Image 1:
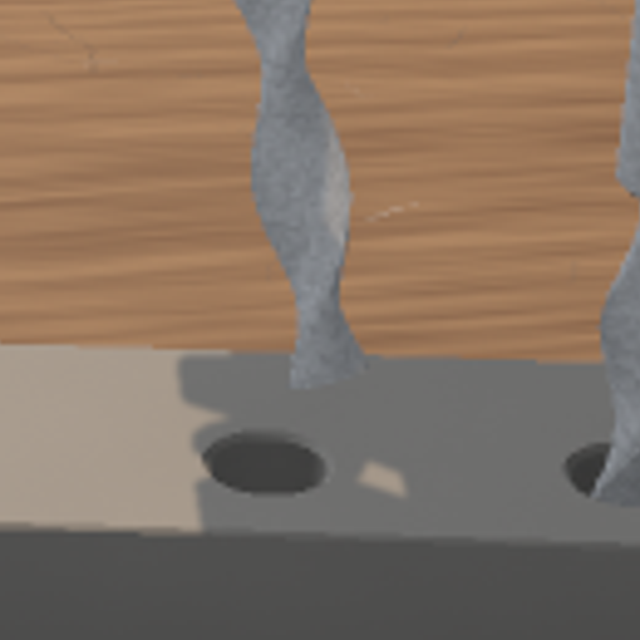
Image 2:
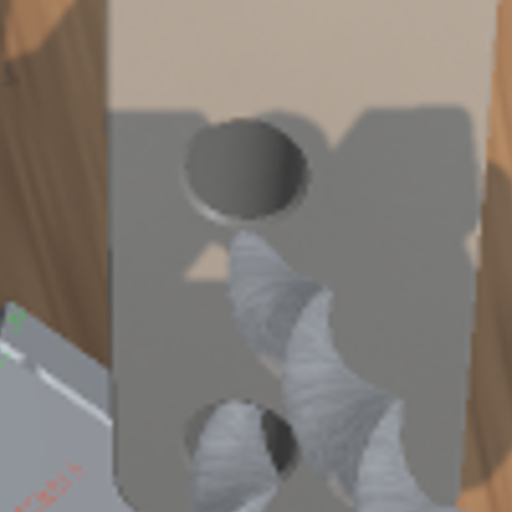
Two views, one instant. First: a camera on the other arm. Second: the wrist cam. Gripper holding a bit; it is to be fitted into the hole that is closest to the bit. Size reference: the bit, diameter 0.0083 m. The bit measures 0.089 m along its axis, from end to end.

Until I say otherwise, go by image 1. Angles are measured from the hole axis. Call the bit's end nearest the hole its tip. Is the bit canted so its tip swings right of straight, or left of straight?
Right
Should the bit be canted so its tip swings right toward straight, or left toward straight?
Left
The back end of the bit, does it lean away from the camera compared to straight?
Yes
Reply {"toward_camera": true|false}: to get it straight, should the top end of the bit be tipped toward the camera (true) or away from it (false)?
{"toward_camera": true}
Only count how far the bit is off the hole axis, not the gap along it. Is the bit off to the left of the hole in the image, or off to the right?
It's off to the right.
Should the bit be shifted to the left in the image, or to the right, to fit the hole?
It should be shifted to the left.
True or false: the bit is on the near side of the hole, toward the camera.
False
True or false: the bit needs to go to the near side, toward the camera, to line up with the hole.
True
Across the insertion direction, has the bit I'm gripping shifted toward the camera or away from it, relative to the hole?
It has shifted away from the camera.
